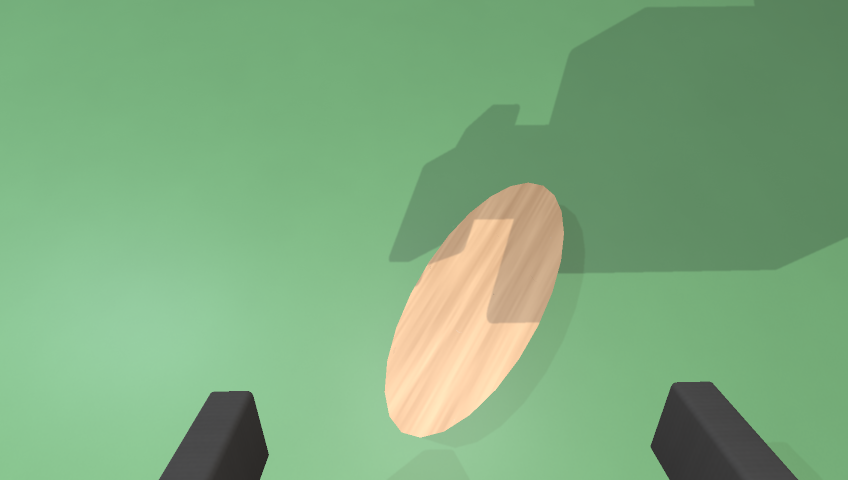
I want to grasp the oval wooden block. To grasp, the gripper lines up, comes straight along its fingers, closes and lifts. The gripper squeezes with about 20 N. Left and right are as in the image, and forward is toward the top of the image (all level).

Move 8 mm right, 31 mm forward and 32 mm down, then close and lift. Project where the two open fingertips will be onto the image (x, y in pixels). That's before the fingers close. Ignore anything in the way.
(331, 330) and (614, 325)

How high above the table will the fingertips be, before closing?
21 mm

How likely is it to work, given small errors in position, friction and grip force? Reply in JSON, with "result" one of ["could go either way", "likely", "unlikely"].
{"result": "unlikely"}

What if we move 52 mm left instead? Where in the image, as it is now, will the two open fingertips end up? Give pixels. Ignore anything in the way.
(58, 424) and (458, 416)

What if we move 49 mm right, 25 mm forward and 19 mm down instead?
(447, 339) and (758, 334)

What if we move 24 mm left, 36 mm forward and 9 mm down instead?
(216, 297) and (540, 291)
